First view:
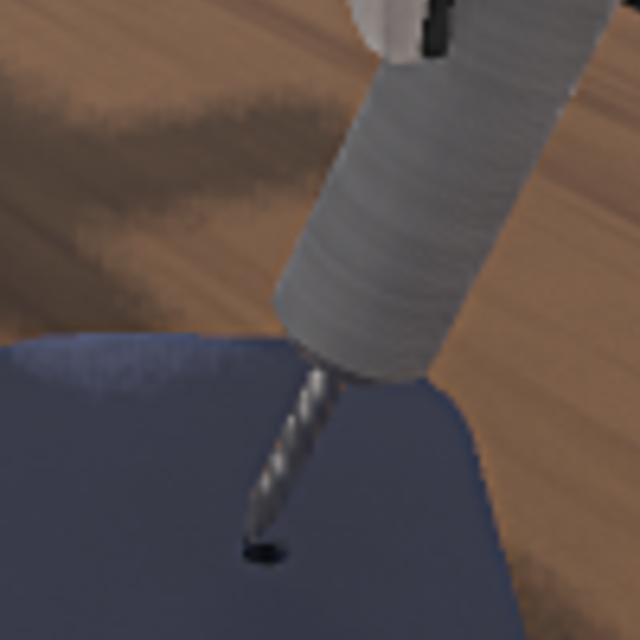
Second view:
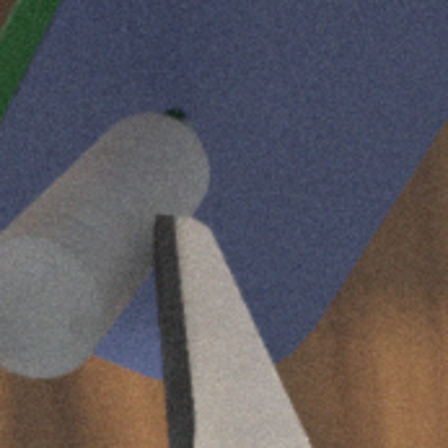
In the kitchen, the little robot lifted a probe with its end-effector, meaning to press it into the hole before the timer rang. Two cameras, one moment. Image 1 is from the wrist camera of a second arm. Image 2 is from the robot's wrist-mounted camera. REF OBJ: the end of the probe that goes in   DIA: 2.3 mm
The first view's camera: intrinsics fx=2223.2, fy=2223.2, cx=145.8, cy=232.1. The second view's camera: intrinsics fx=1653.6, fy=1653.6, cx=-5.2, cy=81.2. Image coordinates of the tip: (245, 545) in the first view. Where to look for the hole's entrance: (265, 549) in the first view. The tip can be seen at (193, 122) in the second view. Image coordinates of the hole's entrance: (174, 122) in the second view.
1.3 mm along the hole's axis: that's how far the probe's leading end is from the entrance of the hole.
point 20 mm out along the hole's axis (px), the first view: (280, 285)
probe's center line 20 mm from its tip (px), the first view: (365, 302)
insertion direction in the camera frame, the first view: [-0.02, 0.89, 0.45]
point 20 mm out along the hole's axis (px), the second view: (185, 216)
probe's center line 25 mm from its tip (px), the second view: (133, 190)
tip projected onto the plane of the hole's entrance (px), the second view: (192, 116)
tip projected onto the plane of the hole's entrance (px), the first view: (245, 561)
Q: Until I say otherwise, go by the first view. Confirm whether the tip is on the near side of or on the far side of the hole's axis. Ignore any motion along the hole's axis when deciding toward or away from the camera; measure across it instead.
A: near side
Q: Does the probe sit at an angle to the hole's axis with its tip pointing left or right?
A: left
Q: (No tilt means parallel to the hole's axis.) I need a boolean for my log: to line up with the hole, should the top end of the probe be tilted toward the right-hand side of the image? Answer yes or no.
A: no
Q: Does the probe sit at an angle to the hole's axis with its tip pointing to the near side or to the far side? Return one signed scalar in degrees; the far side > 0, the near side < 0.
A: 1
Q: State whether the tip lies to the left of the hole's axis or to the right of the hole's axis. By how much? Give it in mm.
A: 1.3 mm left
